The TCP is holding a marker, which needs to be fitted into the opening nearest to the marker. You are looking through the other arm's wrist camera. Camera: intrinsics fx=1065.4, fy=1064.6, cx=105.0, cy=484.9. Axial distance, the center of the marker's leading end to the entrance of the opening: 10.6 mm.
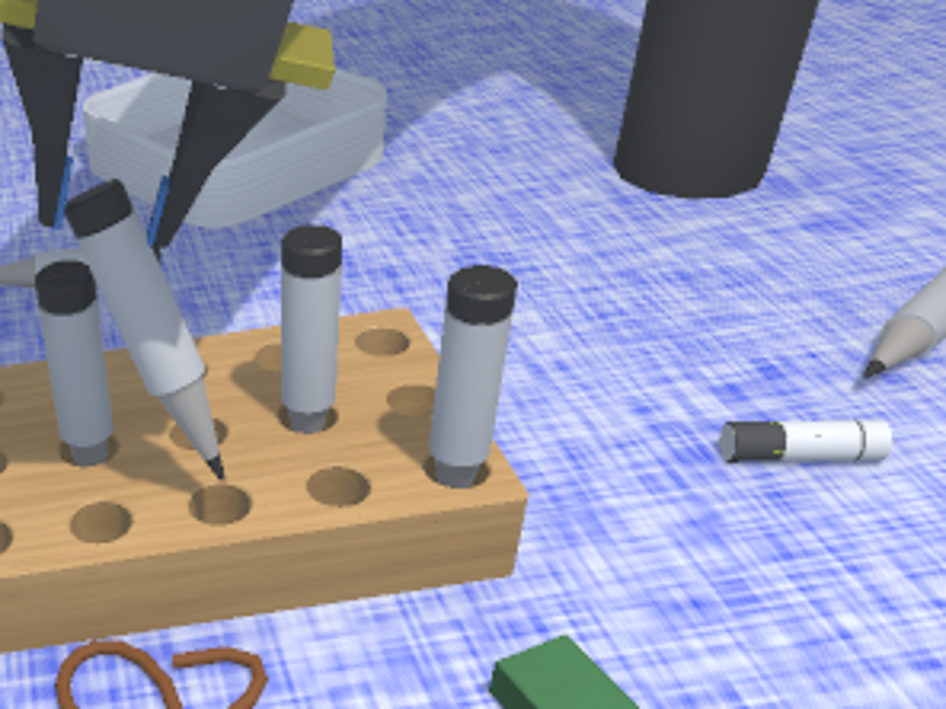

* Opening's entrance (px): [219, 502]
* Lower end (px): [222, 479]
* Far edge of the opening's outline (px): [218, 482]
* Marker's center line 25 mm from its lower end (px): [191, 411]
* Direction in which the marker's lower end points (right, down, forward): [0.42, 0.83, 0.36]
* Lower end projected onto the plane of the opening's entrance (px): [223, 505]
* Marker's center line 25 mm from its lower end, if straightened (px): [219, 415]

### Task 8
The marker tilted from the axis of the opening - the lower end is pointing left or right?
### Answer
Right

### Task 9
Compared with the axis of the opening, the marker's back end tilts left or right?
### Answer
Left

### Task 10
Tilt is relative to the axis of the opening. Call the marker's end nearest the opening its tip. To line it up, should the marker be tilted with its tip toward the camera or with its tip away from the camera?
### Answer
Tilt it 15° with its tip away from the camera.

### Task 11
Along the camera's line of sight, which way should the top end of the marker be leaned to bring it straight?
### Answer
Toward the camera
